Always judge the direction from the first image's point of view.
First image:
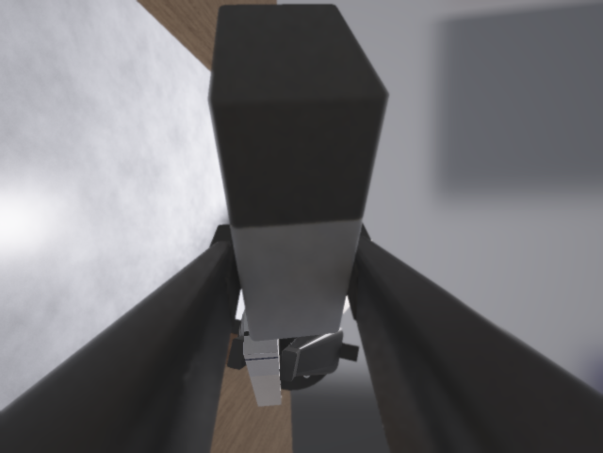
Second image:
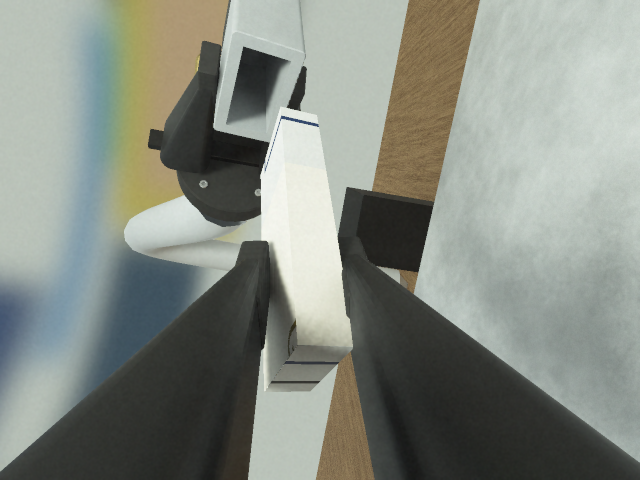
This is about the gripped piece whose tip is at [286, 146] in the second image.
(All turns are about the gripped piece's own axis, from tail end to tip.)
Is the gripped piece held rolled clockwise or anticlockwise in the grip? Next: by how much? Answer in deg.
18 deg anticlockwise

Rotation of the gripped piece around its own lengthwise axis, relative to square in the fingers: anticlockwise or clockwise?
anticlockwise
